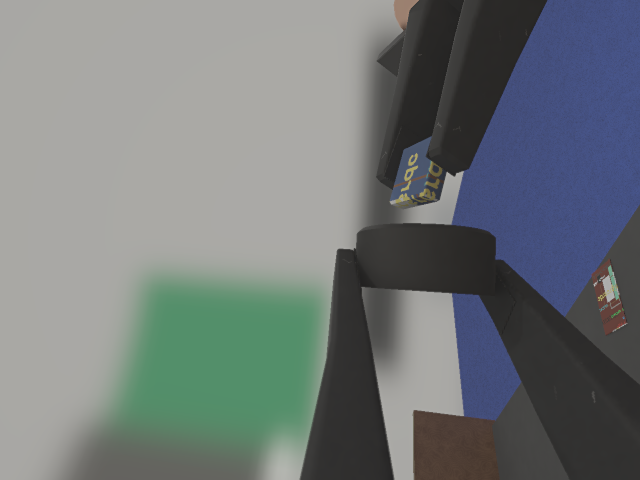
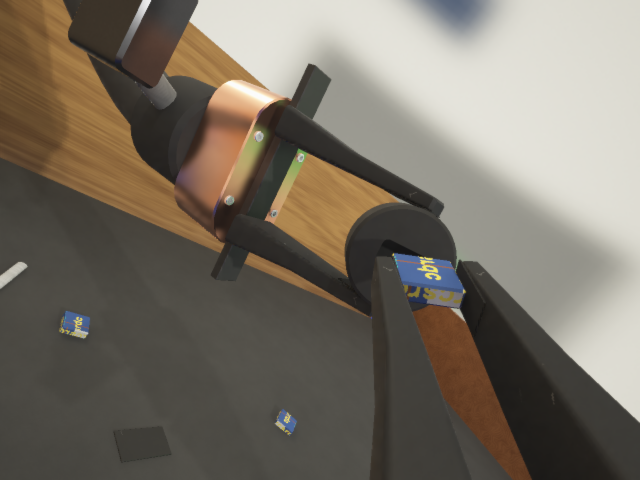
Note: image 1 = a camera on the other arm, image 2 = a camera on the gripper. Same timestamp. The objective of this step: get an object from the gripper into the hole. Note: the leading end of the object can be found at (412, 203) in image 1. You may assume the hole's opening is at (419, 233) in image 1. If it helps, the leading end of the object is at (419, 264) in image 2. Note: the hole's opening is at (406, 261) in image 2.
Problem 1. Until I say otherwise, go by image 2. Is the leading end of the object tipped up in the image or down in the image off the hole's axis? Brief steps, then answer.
Leading end at (419, 264)
20 mm back along its center line: (429, 294)
If it were straight, that would be at (434, 280)
The difference has a component of 15.2 px down in the image
At about 3.37 px/mm, that's 15.2 / 3.37 = 4.5 mm
Its rear end leans asin(4.5 / 20) = 13° that way, so its leading end points up in the image
Final answer: up

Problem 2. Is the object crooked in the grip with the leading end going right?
yes

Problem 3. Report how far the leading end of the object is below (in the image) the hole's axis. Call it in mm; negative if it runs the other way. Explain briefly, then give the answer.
Leading end at (419, 264), hole at (406, 261)
Gap along the axis ≈ 9.8 mm
Pushed straight in, it lands at (413, 258)
Its miss has a component of 2.5 px up in the image
Scale that way ≈ 2.71 px/mm
Offset = 2.5 / 2.71 = 0.9 mm
Final answer: -0.9

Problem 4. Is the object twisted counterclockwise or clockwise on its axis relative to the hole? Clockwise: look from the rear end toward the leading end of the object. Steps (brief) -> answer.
Across its leading end, its midline runs from (393, 261) to (445, 268)
Matched to the hole, that would run from (396, 253) to (442, 275)
So it's rolled about 19° counterclockwise
Final answer: counterclockwise

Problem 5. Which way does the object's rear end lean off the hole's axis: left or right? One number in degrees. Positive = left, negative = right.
+3

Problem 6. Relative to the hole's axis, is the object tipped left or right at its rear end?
left

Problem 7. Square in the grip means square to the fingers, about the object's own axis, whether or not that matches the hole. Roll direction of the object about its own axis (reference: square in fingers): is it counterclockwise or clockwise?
clockwise
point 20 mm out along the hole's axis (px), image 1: (421, 170)
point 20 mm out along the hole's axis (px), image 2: (417, 274)
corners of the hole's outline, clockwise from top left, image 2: (385, 237), (438, 264), (426, 284), (374, 258)
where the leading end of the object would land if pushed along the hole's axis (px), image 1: (411, 233)

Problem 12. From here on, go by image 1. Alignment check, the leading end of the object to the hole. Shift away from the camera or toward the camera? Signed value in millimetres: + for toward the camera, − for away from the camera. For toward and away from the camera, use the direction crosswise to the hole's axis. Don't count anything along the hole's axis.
+1.3

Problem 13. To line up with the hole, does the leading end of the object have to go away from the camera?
no
